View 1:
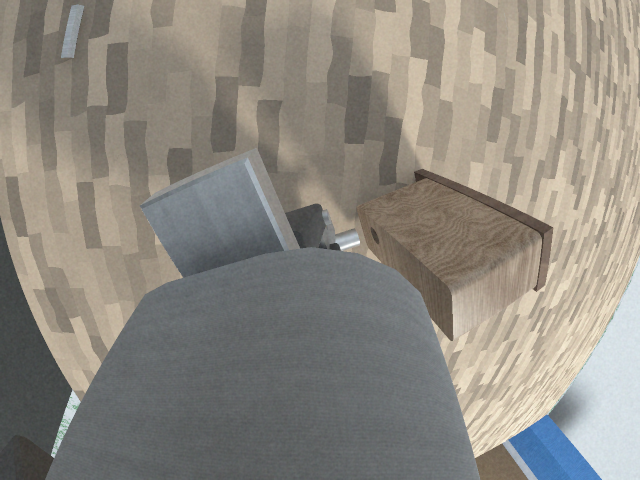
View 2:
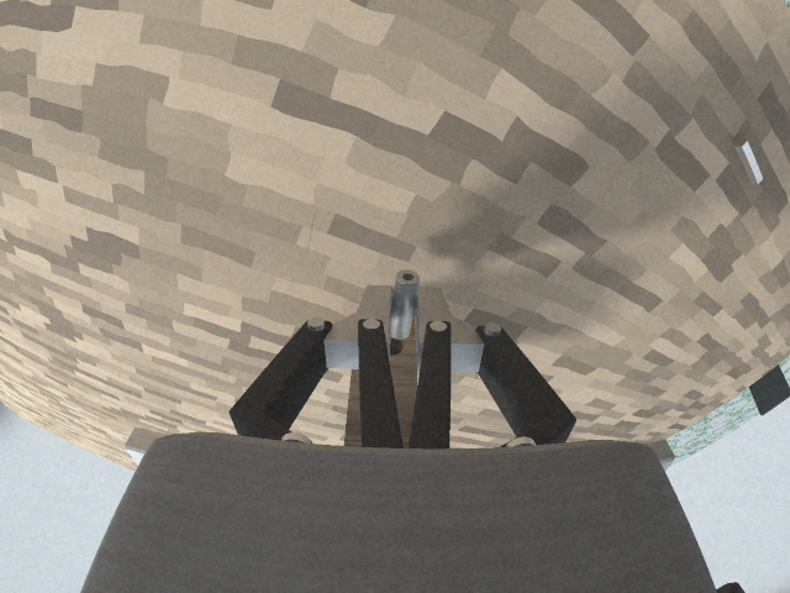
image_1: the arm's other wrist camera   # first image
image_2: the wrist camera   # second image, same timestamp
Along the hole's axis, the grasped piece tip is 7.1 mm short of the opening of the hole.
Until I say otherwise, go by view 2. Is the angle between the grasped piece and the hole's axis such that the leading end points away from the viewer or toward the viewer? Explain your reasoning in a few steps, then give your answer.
If it were straight, the grasped piece would be seen about 38° from end-on
It's seen about 43° from end-on
Its back end leans 43 - 38 = 5° away from the viewer, so its leading end points toward the viewer
Final answer: toward
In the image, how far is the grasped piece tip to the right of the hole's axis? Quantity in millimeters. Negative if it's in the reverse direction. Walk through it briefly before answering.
Leading end at (399, 331), hole at (392, 346)
Gap along the axis ≈ 7.1 mm
Pushed straight in, it lands at (398, 343)
Its miss has a component of 5.7 px to the right
Scale that way ≈ 2.71 px/mm
Offset = 5.7 / 2.71 = 2.1 mm
Final answer: 2.1
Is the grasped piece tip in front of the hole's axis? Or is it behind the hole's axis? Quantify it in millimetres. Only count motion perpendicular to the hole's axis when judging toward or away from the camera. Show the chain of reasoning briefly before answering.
View 2: leading end at (399, 331), hole at (392, 346)
View 1: leading end at (356, 236), hole at (374, 235)
Let g be the gap along the axis, d the offset away from view 2's camera, and s the offset to the right in view 2
s ≈ 2.1 mm
In view 2 it looks 5.4 mm out along the axis: 0.59 g + 0.81 d - 0.01 s = 5.4
In view 1 it looks 6.9 mm out along the axis: 0.97 g + 0.21 d - 0.14 s = 6.9
Solving: g = 7.1 mm, d = 1.5 mm
Final answer: behind, 1.5 mm
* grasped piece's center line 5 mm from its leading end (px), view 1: (345, 240)
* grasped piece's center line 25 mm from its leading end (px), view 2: (407, 277)
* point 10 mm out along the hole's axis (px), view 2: (393, 329)
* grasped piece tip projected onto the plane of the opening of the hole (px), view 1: (372, 230)
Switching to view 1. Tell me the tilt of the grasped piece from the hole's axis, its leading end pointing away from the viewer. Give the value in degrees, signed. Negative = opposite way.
-2
